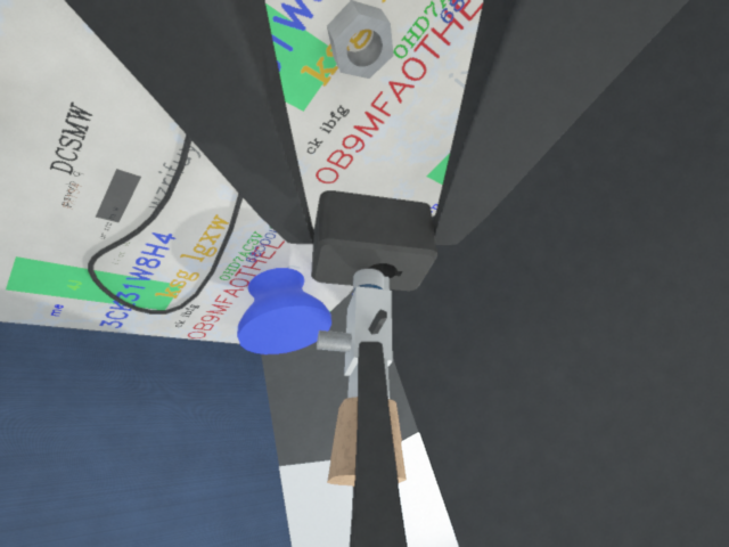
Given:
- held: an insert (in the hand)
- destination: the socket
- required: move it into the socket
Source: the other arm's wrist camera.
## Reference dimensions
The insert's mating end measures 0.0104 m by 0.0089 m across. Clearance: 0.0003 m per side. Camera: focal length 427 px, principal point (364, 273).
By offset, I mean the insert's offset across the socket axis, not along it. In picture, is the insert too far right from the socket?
No

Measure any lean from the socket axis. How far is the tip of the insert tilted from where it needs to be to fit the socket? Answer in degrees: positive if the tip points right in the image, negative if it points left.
+2°

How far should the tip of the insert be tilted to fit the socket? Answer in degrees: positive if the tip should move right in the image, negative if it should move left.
-2°

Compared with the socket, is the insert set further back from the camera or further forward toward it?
Further forward

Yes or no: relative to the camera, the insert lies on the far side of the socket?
No
